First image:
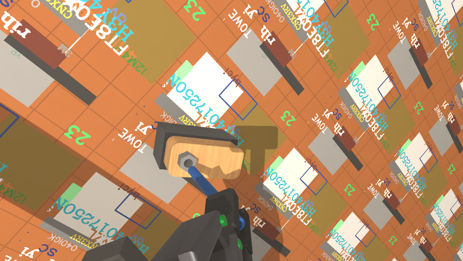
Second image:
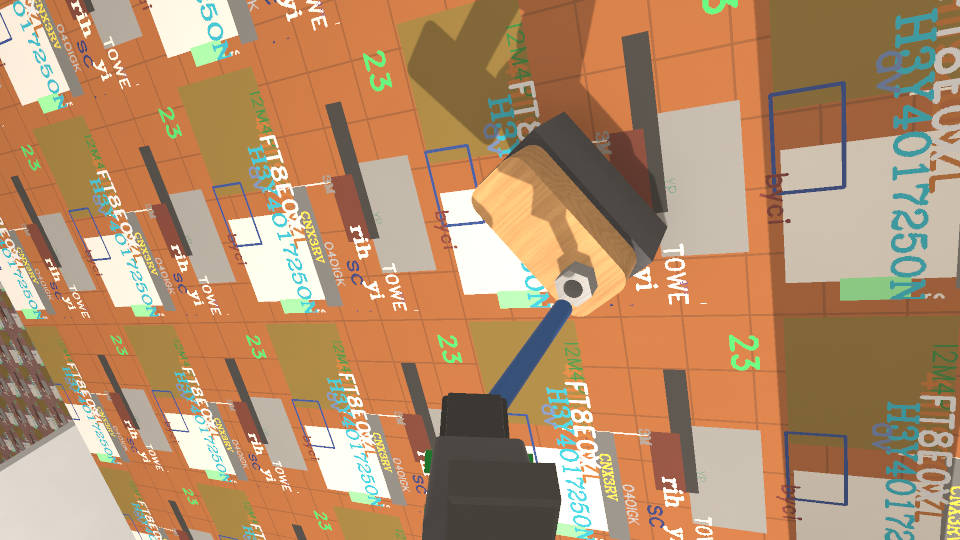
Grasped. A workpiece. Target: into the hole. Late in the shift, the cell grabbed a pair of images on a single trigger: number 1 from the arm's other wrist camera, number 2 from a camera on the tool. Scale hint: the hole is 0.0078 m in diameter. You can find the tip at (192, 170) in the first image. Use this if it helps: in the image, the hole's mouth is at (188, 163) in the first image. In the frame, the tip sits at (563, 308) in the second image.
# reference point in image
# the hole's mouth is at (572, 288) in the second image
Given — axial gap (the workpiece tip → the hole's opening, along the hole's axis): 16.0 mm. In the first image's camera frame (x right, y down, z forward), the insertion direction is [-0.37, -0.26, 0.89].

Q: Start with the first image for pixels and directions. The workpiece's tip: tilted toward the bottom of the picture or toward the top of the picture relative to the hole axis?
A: Down

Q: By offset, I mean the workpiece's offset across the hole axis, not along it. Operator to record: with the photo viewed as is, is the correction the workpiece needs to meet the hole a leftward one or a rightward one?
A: Rightward

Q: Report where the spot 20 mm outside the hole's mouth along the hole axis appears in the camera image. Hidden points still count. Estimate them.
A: (194, 172)

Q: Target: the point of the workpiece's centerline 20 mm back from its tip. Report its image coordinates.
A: (199, 178)

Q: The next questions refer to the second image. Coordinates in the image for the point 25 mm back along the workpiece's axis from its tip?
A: (539, 342)

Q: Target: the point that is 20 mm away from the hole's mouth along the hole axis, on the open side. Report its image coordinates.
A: (558, 311)

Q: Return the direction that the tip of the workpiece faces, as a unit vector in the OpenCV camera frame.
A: [0.44, -0.43, 0.79]

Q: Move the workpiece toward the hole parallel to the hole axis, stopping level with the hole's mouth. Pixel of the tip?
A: (574, 290)

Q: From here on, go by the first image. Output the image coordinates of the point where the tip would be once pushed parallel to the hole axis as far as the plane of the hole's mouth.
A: (187, 163)

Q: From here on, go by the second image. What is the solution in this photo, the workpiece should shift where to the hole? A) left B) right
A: A

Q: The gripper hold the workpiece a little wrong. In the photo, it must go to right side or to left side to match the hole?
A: Left side
